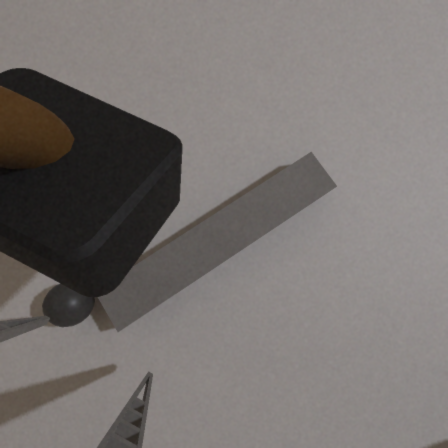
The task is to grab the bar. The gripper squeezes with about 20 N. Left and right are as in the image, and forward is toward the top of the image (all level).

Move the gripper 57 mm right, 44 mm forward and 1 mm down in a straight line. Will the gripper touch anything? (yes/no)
no
